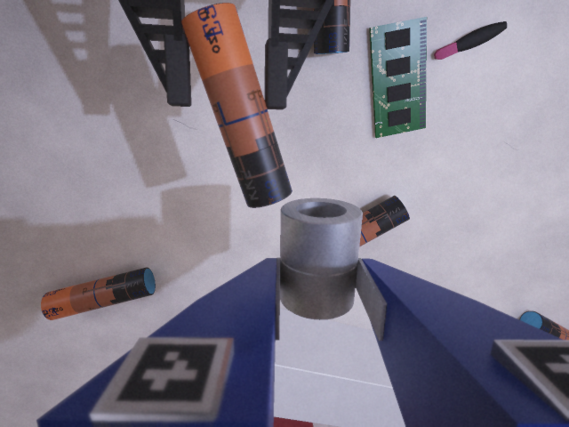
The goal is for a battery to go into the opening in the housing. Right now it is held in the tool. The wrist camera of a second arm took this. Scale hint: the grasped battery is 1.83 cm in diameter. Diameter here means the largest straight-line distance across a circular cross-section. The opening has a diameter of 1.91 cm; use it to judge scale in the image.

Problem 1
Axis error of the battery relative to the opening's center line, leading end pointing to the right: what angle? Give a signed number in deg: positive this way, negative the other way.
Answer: 18
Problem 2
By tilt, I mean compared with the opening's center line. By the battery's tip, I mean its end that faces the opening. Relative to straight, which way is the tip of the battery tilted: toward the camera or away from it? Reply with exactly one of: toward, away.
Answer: away
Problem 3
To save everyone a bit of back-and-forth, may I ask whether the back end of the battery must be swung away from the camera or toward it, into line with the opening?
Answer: Away
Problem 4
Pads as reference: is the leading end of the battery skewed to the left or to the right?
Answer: right
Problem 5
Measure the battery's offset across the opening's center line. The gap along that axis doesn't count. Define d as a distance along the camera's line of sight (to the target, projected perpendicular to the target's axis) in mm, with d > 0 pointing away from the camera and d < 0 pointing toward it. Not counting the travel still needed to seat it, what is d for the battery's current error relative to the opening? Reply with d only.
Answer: 2
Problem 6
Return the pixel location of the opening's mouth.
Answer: (321, 209)
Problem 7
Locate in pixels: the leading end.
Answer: (269, 198)
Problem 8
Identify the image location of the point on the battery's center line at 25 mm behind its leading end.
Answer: (248, 135)
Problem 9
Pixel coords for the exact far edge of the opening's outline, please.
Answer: (319, 201)
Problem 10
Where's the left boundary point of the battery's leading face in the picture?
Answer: (247, 204)
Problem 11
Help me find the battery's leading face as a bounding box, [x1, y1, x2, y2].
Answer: [247, 189, 292, 208]
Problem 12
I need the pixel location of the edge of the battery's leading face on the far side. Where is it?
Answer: (271, 191)
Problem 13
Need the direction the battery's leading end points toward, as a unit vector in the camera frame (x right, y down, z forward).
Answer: [0.30, 0.90, 0.32]
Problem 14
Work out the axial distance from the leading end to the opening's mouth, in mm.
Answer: 3
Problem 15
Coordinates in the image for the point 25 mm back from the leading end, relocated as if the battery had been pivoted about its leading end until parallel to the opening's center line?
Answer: (270, 131)
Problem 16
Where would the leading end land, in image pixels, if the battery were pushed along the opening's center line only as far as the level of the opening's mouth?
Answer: (269, 205)
